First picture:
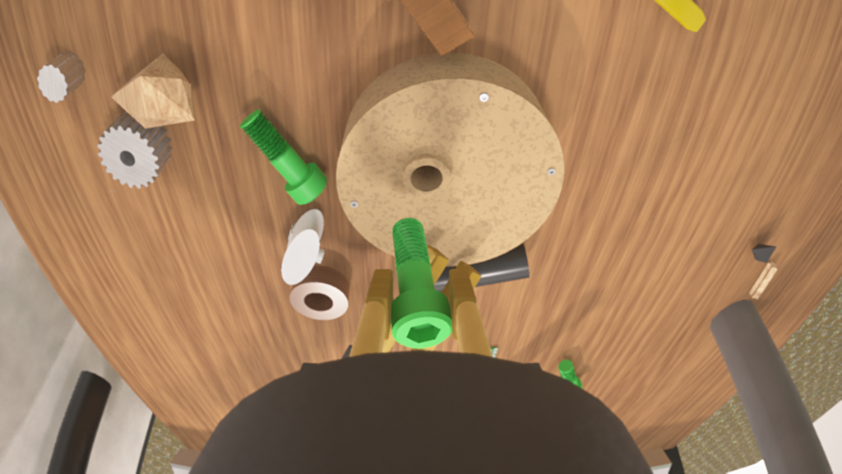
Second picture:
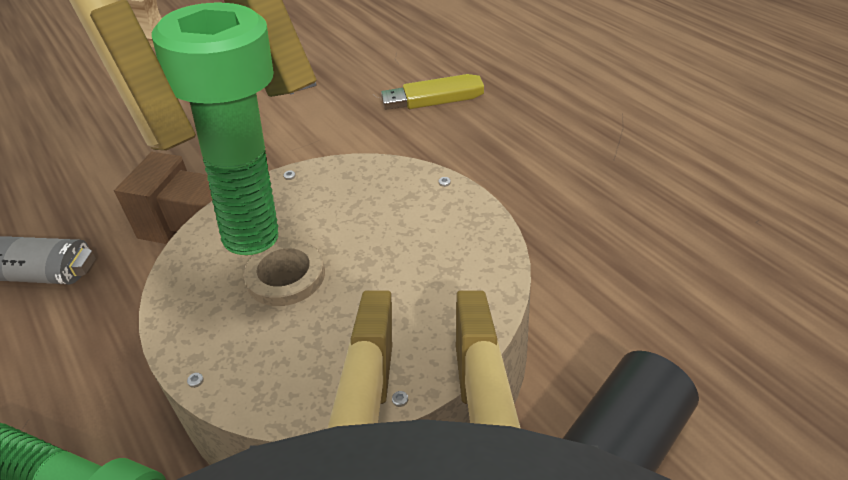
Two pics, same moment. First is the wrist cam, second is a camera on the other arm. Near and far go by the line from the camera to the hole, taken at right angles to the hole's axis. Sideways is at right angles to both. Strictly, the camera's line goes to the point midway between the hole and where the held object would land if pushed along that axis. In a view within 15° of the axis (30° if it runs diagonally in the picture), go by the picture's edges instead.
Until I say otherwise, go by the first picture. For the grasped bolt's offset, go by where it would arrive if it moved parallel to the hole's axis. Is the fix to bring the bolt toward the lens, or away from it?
Toward the lens, 11 mm.

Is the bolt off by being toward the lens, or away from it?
Away from the lens, 11 mm.

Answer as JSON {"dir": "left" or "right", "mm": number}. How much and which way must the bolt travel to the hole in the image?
{"dir": "right", "mm": 10}

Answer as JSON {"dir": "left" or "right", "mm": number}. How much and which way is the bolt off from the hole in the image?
{"dir": "left", "mm": 10}

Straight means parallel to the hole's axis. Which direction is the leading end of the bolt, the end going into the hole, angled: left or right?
left

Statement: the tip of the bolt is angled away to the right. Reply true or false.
false
